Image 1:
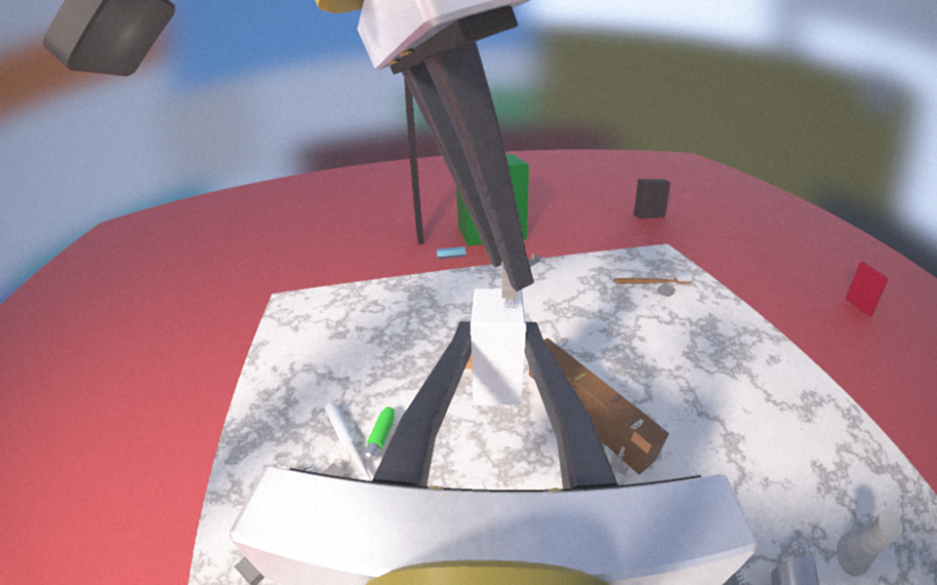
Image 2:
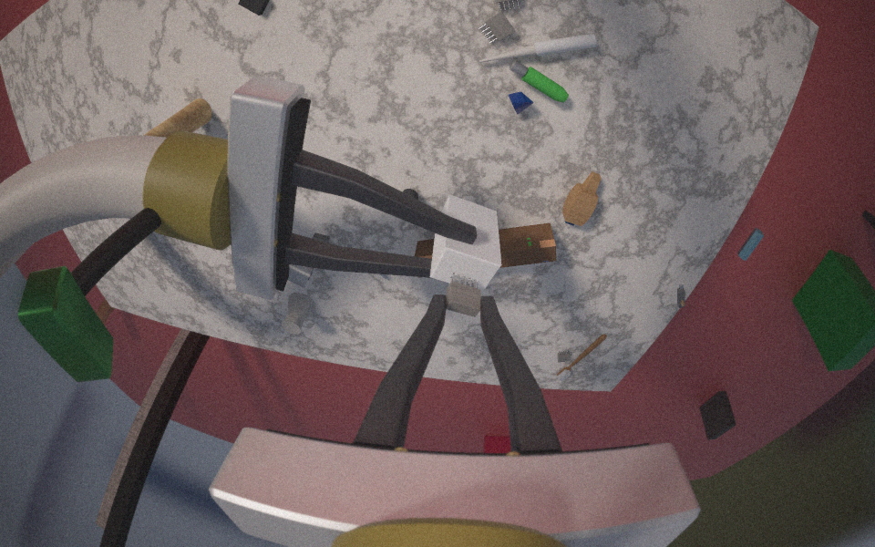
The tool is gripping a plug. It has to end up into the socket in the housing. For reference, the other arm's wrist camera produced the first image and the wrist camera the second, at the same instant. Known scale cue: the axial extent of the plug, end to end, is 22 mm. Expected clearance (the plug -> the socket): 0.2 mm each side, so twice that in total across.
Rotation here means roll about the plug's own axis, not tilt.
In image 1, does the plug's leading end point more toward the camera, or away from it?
away
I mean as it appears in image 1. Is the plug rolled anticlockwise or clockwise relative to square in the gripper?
clockwise
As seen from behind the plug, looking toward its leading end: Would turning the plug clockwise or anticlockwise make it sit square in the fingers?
anticlockwise
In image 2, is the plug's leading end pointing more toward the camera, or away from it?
away
